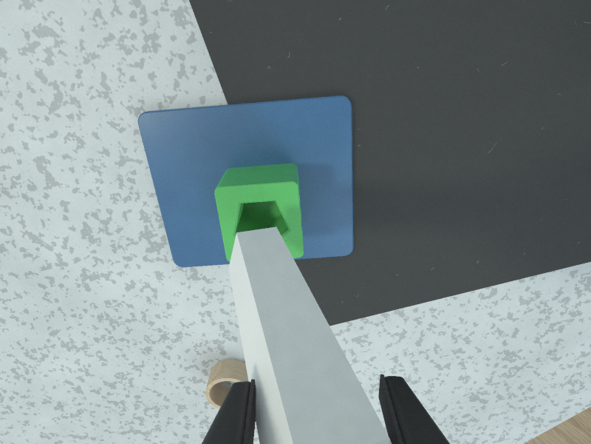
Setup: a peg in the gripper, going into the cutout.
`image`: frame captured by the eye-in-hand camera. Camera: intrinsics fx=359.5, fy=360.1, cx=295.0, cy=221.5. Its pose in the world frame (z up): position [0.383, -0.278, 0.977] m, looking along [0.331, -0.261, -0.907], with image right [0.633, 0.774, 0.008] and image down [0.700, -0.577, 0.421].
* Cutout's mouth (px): (260, 224)
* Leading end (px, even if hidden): (258, 253)
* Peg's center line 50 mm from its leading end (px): (283, 322)
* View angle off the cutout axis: 25.7°
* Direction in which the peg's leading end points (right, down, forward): [-0.25, -0.37, 0.89]
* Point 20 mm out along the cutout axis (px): (257, 242)
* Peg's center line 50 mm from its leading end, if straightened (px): (245, 330)
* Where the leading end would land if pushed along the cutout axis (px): (263, 225)

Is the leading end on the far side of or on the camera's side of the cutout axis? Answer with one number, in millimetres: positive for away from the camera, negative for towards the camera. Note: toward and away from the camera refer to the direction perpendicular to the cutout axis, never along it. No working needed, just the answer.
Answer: 0.1

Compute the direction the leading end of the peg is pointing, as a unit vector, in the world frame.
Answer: [-0.13, -0.21, -0.97]

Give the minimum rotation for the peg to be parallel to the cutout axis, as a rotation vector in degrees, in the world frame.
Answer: [12, -7, 0]

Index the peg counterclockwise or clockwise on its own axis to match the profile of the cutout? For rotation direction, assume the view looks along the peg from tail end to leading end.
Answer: Counterclockwise

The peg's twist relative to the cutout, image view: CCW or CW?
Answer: CW

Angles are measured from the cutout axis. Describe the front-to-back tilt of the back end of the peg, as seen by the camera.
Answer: Leaning toward the camera

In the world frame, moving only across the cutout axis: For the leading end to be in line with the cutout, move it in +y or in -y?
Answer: -y

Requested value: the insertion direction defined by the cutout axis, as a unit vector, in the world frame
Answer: [0.00, 0.00, -1.00]

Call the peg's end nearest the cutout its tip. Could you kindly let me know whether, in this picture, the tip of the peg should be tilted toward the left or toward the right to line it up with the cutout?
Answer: The tip should be tilted toward the right.

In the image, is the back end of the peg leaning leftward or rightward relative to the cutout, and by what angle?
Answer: Rightward, 13.5°

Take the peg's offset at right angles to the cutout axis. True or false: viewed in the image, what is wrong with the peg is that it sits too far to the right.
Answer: True

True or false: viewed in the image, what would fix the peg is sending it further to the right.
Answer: False
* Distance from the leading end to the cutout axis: 1.5 mm
